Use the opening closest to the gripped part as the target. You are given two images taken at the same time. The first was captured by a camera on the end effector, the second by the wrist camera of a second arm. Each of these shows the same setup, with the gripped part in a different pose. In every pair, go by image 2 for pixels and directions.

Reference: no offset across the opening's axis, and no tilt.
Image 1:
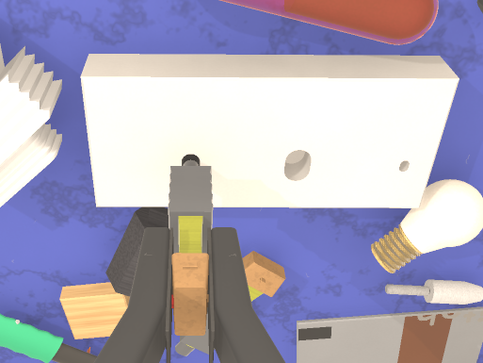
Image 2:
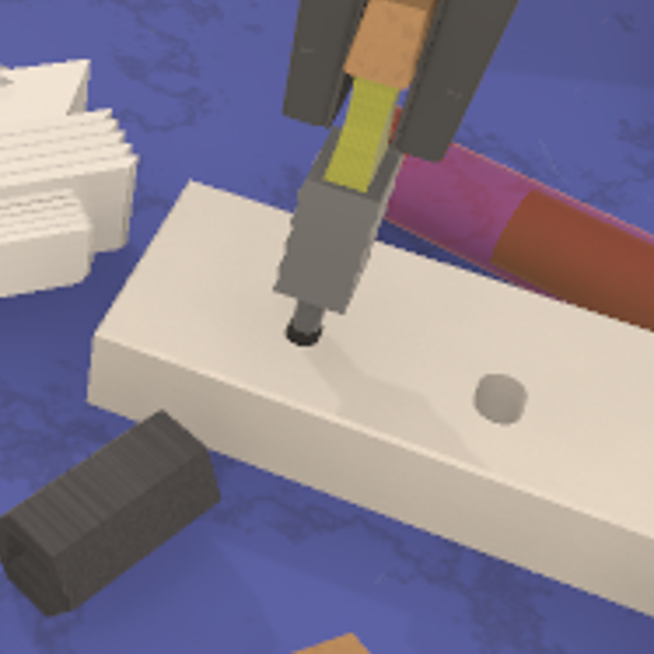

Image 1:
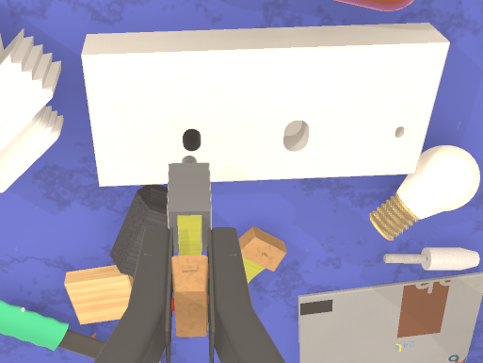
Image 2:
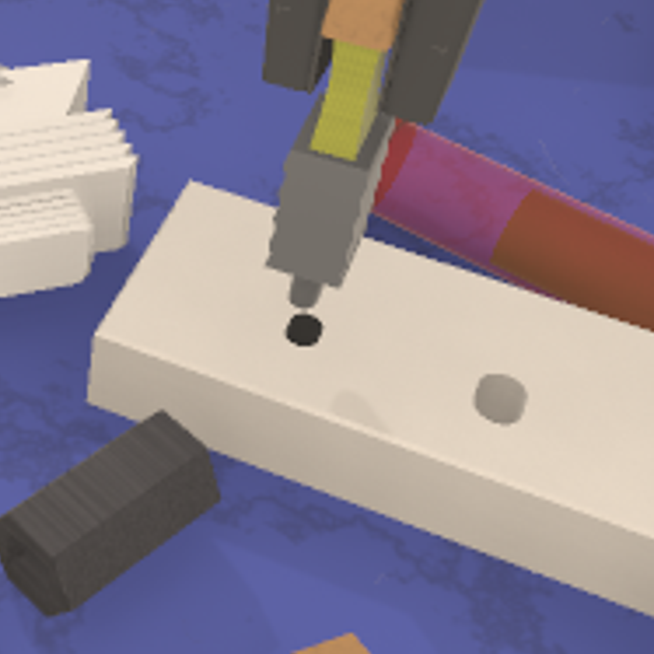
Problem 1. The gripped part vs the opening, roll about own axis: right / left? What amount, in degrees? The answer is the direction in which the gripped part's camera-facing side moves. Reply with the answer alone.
0°
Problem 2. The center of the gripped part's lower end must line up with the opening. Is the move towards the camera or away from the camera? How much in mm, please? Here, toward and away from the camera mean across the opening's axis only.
Away, 2.8 mm
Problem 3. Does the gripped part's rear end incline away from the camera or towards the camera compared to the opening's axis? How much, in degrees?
Towards, 2°
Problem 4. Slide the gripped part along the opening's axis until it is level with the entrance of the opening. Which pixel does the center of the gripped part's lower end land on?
[291, 338]
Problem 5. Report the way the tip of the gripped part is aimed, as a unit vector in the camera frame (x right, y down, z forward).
[0.00, 0.59, 0.81]
